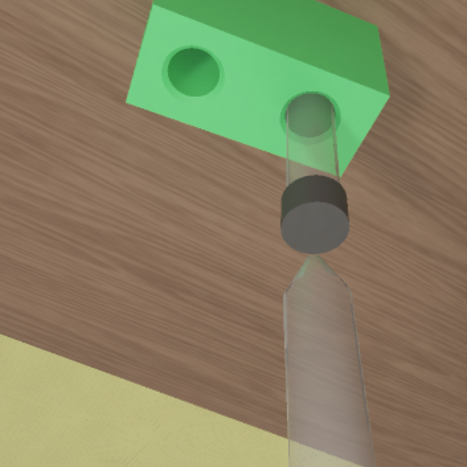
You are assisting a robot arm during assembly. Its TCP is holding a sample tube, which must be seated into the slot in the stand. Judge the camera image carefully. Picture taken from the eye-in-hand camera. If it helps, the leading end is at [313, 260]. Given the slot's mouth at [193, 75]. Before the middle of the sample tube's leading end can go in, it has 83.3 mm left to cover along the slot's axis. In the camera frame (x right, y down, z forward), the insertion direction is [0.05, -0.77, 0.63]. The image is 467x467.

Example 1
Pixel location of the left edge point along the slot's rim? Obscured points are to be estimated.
[167, 74]
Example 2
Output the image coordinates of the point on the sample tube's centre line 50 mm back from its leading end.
[327, 410]
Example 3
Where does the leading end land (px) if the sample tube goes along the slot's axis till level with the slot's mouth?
[307, 89]
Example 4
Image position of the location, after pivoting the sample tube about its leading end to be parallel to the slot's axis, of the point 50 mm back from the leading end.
[320, 422]
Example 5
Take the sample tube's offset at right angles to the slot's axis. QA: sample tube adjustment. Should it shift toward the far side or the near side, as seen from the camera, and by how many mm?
Near side, 2.4 mm
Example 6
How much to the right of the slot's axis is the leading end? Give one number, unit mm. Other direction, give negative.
38.6
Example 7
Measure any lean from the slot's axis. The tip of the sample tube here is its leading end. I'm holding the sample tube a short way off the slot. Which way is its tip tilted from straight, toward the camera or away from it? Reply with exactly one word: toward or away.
away
